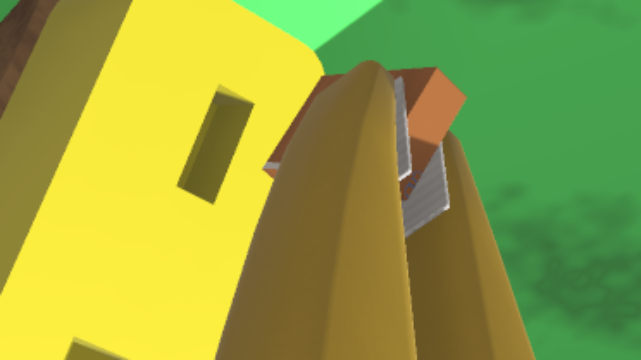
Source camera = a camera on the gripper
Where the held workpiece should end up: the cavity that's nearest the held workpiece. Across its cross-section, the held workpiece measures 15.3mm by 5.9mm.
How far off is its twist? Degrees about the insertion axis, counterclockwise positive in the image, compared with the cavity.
-12
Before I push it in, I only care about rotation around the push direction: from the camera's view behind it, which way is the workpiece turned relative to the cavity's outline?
Clockwise
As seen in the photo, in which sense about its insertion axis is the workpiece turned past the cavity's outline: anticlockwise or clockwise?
clockwise
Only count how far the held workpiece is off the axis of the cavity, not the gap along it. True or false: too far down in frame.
False
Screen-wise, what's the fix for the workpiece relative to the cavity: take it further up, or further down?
Take it further down on the screen.
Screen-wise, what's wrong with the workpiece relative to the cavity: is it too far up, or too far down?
It's too far up on the screen.
